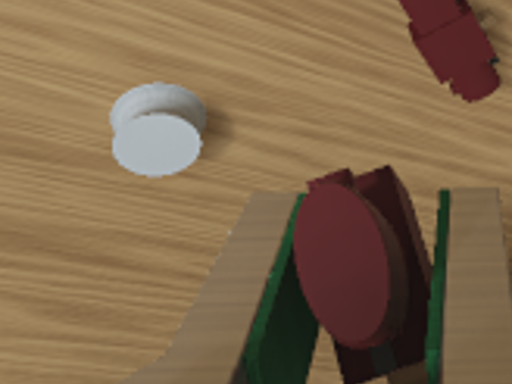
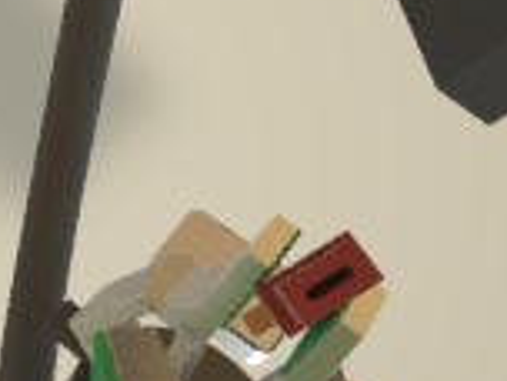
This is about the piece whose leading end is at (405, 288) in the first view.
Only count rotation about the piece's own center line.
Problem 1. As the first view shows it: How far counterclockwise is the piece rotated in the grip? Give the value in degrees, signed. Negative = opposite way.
18
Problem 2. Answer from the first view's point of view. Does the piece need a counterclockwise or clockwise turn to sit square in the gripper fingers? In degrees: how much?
Clockwise, 18°
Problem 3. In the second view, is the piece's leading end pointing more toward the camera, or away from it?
Toward
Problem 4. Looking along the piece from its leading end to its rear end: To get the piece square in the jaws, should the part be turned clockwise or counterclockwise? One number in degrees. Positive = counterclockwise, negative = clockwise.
18
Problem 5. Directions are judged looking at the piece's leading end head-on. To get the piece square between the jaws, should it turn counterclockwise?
Yes
